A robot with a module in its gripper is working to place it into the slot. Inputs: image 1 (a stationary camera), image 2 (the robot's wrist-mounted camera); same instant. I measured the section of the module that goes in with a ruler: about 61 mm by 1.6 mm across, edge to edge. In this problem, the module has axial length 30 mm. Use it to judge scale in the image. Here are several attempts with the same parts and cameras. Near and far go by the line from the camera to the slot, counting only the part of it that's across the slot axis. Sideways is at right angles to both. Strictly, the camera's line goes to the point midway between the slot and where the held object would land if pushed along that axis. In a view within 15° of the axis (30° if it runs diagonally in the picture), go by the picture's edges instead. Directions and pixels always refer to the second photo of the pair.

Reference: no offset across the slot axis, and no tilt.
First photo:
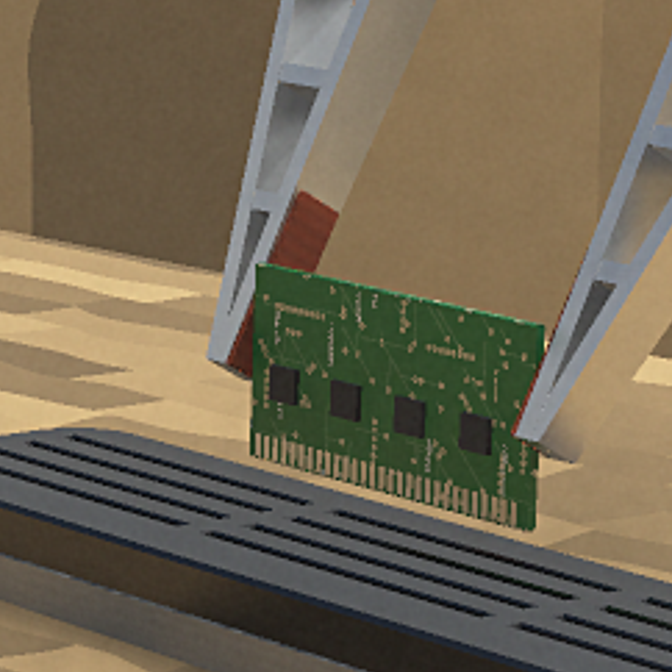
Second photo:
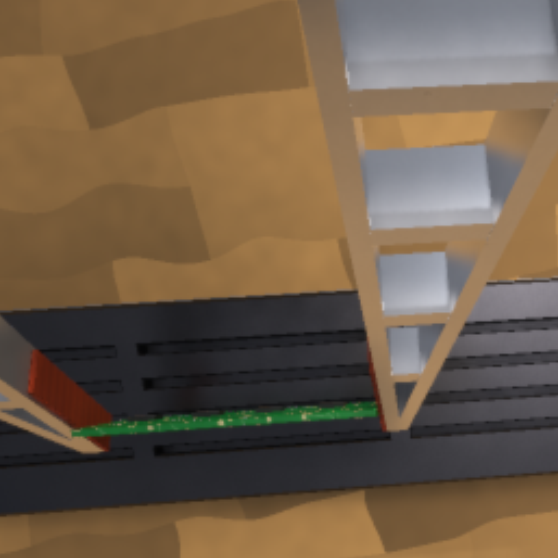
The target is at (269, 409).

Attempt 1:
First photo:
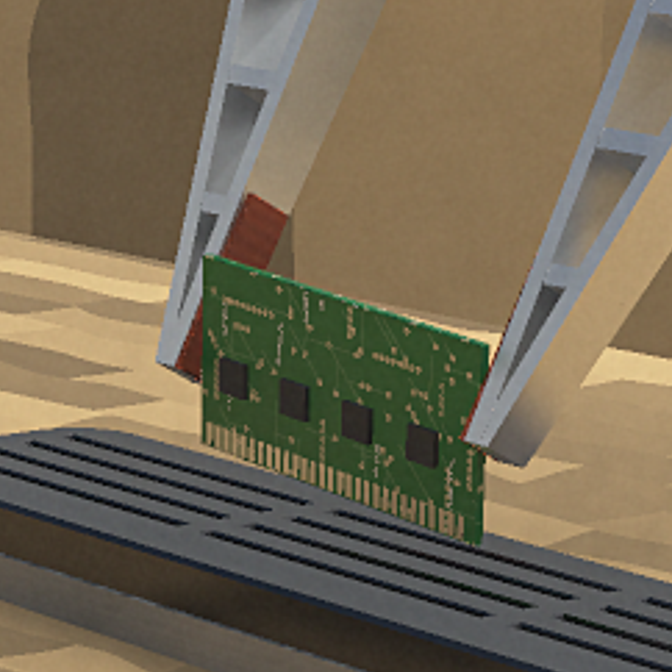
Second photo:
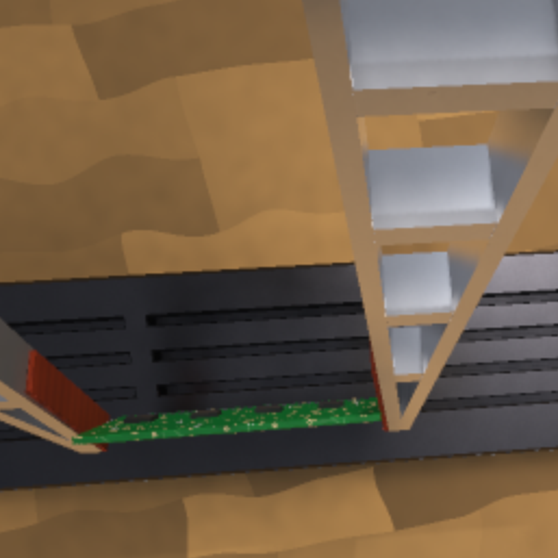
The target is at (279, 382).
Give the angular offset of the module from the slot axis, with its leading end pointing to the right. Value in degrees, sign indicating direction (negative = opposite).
-4
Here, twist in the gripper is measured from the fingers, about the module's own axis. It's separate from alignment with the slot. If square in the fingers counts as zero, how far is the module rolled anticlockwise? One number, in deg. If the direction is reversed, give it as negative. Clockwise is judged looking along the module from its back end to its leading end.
0
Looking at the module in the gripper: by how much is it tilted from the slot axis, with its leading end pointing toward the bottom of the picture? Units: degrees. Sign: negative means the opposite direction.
-4

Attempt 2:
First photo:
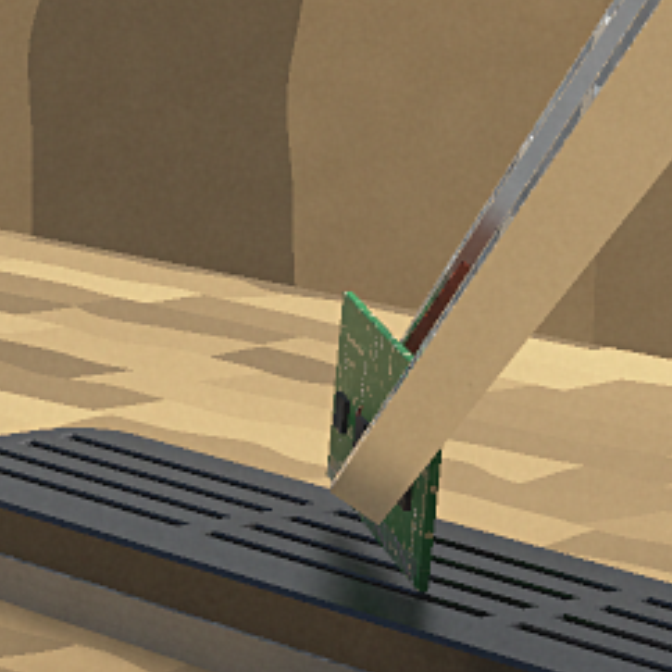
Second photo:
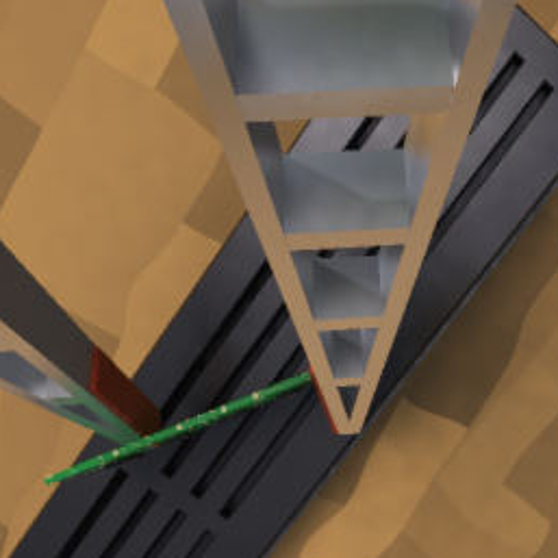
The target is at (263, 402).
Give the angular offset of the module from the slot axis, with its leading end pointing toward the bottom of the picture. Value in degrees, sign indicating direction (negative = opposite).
2
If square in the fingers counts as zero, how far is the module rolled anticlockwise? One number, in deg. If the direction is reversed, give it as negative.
18
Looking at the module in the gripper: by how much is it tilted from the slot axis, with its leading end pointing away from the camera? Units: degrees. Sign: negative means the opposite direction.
3

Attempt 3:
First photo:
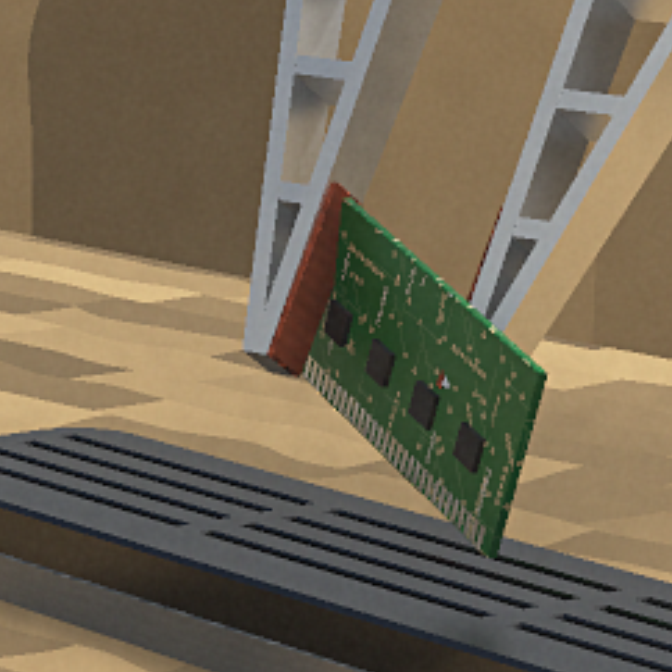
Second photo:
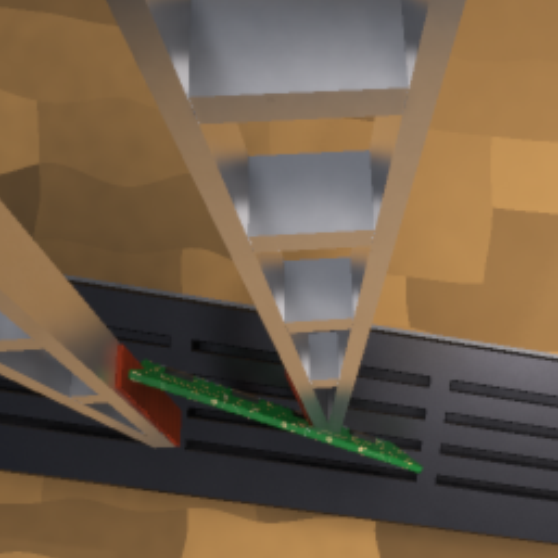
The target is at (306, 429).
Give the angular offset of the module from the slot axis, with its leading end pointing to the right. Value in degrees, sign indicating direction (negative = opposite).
-16
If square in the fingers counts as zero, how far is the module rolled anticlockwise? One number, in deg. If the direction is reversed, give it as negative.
-26
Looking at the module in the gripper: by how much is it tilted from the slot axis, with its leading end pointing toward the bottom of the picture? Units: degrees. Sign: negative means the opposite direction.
-2

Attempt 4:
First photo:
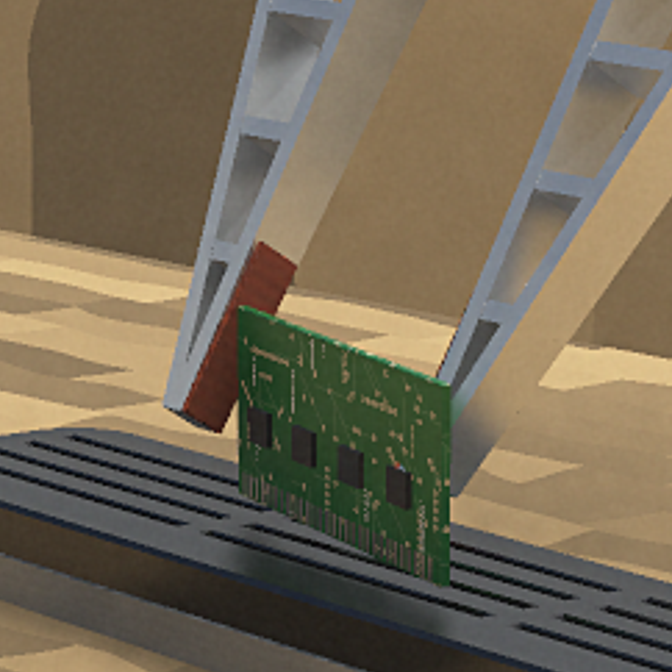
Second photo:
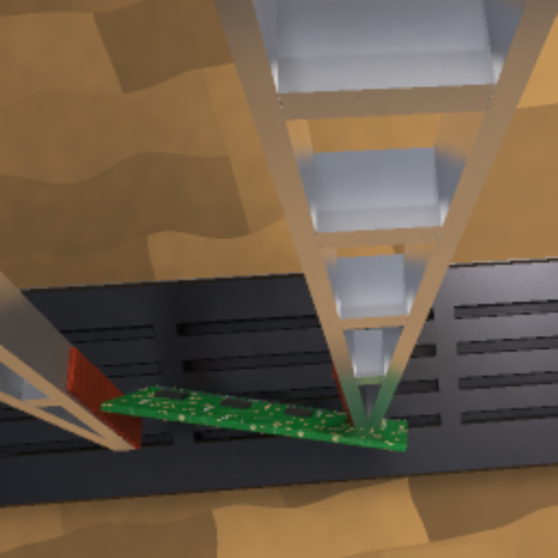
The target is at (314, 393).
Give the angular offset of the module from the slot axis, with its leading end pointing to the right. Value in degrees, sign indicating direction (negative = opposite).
0
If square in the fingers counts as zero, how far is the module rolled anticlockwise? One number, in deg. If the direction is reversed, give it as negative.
-12
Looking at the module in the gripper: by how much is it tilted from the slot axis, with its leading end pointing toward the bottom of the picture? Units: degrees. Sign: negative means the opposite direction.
-3

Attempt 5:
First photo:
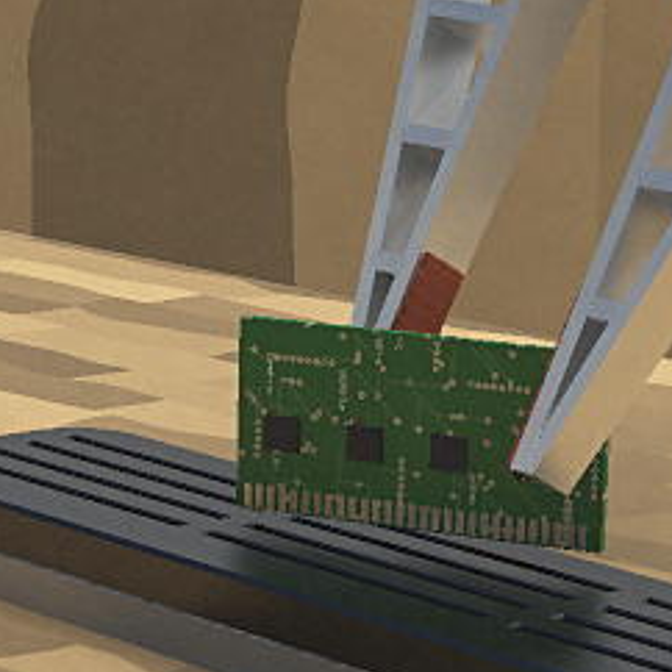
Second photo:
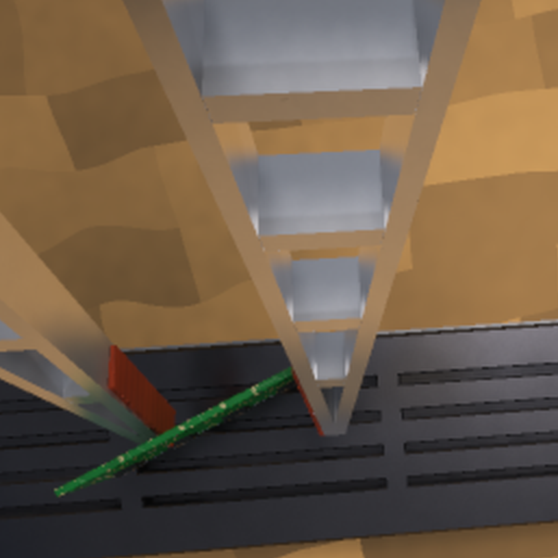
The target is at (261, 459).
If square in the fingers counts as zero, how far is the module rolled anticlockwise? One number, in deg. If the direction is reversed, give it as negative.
23
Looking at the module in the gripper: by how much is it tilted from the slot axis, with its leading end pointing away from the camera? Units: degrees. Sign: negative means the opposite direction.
-1
